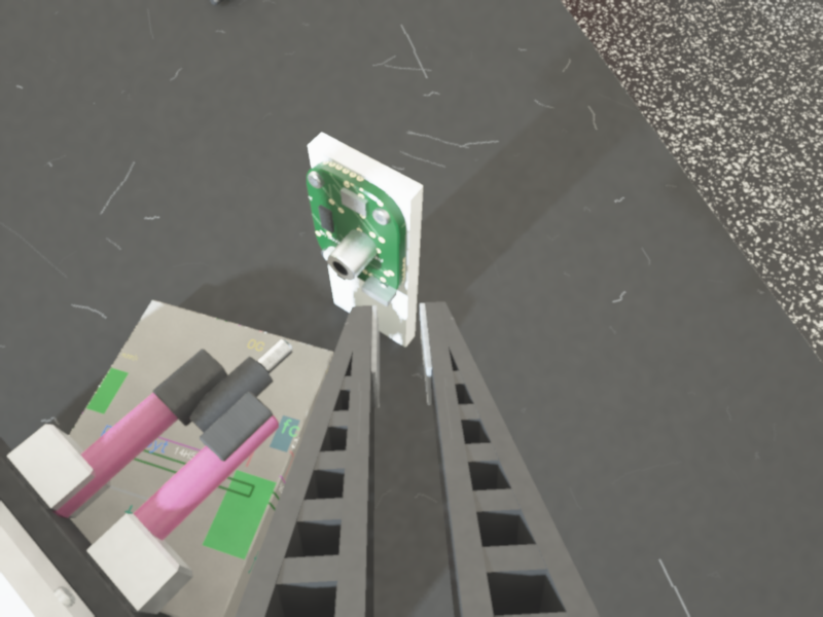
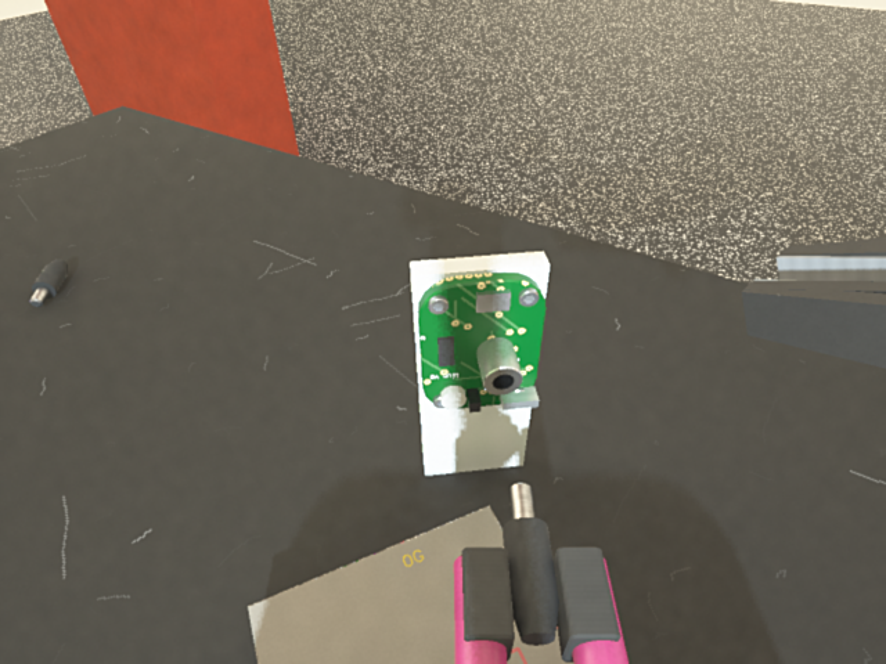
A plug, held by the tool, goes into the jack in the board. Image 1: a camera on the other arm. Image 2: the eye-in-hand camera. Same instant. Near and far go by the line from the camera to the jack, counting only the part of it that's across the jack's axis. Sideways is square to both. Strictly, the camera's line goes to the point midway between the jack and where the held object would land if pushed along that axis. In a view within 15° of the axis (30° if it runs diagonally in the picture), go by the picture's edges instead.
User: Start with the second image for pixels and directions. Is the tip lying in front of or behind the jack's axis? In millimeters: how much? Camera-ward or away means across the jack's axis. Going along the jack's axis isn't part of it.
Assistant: Behind, 9.3 mm
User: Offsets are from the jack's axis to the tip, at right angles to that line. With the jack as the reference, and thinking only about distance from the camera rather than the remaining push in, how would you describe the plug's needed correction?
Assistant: Closer to the camera
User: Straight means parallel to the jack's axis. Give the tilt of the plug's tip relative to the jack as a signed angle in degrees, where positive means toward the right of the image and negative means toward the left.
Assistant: +6.3°
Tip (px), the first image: [288, 344]
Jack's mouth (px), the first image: [340, 268]
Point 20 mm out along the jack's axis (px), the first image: [298, 314]
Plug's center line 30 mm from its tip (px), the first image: [210, 415]
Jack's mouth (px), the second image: [503, 381]
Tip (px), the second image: [519, 487]
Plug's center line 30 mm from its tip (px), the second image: [535, 615]
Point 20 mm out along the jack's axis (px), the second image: [519, 441]
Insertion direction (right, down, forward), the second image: [-0.11, -0.66, 0.75]
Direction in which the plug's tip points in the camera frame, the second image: [0.00, -0.66, 0.75]
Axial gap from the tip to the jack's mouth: 26.4 mm
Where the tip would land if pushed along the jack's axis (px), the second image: [499, 405]
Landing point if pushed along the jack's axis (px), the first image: [341, 284]
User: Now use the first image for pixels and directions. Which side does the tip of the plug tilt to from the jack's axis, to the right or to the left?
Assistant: Right
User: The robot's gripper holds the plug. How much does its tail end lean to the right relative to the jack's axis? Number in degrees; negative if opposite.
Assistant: -5.8
